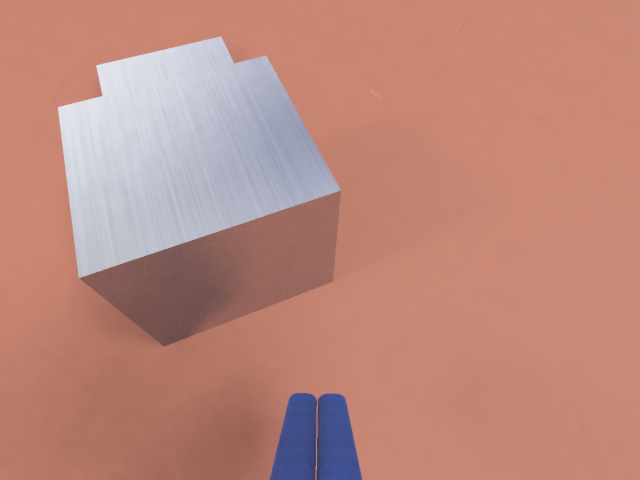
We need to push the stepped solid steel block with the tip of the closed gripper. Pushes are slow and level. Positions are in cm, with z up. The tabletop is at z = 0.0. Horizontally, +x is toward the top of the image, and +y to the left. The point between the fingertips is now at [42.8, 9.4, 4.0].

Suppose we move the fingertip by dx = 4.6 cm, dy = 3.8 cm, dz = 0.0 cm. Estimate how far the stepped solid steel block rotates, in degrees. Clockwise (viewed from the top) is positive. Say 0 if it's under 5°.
10

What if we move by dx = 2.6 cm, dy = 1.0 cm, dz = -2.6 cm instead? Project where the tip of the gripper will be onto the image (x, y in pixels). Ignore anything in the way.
[281, 331]

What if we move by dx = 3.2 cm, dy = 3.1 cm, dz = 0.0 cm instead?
[187, 272]
